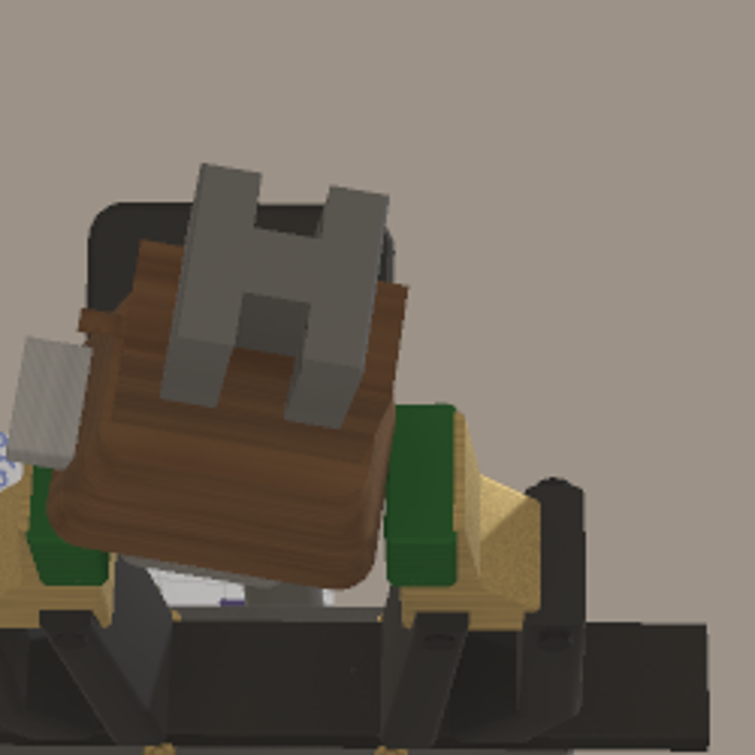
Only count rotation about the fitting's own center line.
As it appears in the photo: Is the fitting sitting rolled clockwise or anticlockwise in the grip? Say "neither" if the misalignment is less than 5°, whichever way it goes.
clockwise
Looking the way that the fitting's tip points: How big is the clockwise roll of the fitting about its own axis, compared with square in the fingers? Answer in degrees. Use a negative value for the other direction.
-7
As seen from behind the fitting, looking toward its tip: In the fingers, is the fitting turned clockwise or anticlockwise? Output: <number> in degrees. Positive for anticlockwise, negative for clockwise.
7
